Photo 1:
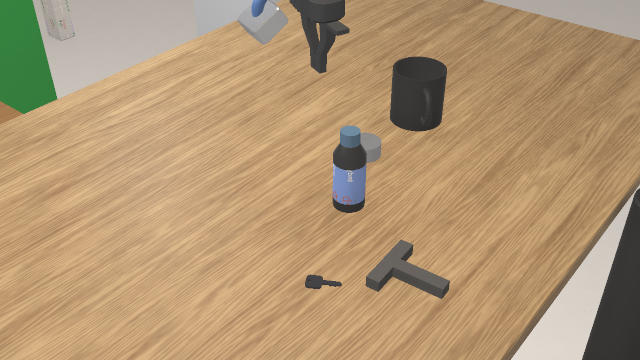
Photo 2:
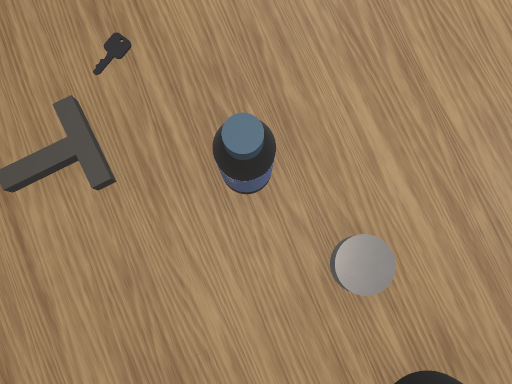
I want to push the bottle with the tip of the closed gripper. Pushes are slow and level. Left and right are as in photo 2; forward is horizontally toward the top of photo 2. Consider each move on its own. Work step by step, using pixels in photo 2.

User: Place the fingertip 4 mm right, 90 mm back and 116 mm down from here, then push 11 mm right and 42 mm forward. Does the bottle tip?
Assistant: Center of mass: (245, 156)
Path: (229, 186) to (245, 124)
The push is 120 mm up, and the edge of the base is 24 mm past the center of mass.
Tipping takes table friction over about 0.2, and most tables have more.
Answer: Yes

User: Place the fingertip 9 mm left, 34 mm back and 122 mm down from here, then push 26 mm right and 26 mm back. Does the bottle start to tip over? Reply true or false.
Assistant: Center of mass: (245, 156)
Path: (211, 107) to (249, 144)
The push is 114 mm up, and the edge of the base is 24 mm past the center of mass.
Tipping takes table friction over about 0.2, and most tables have more.
Answer: true
